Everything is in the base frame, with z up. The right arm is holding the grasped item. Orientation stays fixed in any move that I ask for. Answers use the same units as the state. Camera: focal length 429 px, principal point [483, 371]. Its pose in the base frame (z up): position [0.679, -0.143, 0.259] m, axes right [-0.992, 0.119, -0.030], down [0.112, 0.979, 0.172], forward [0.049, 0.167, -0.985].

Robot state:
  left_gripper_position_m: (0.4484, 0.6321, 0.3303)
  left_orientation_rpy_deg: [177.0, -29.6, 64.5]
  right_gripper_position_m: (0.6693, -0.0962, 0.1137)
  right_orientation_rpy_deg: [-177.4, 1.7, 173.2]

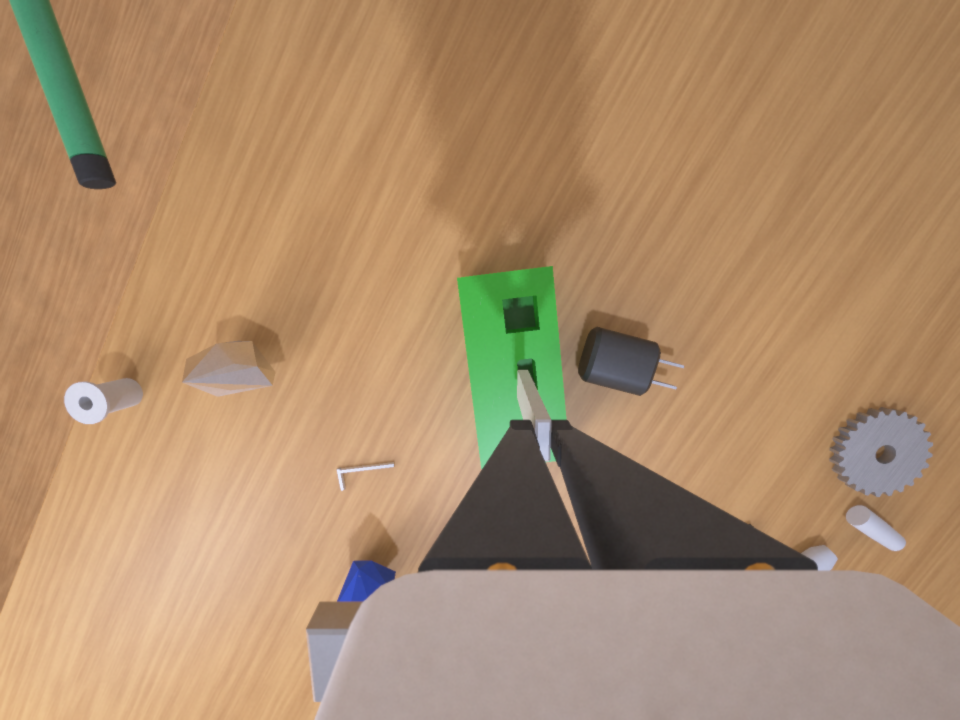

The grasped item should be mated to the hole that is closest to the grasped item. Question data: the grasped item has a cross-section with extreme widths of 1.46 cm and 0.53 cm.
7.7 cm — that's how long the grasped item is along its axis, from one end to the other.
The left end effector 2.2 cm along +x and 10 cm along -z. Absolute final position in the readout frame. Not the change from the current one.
(0.4704, 0.6321, 0.2303)
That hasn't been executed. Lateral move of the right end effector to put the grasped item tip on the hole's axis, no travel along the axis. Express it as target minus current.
(-0.0037, -0.0007, 0.0000)
